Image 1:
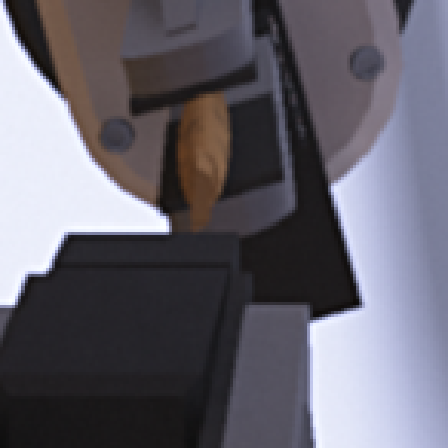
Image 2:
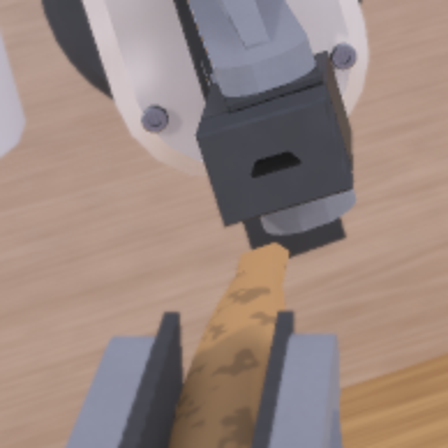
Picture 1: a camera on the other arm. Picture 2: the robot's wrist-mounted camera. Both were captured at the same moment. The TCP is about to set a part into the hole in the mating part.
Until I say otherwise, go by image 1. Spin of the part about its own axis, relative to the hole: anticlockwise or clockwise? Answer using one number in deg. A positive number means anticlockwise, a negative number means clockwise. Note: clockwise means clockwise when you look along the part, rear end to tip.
4.5
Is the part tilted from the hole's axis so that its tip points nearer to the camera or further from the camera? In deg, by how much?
nearer, 7.0°
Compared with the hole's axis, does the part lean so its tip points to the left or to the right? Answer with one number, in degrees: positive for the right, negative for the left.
4.0
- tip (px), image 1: (202, 199)
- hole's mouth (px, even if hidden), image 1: (155, 341)
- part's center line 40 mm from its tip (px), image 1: (205, 103)
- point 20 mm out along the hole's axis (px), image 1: (189, 237)
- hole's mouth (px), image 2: (274, 163)
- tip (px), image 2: (261, 253)
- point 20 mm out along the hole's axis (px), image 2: (265, 223)
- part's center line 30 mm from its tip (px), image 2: (218, 436)
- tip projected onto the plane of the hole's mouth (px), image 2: (274, 163)
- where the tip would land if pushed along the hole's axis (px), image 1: (155, 341)
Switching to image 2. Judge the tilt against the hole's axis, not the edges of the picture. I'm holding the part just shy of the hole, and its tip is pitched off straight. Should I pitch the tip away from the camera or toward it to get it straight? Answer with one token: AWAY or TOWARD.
AWAY
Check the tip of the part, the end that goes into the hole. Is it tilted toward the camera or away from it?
Toward the camera
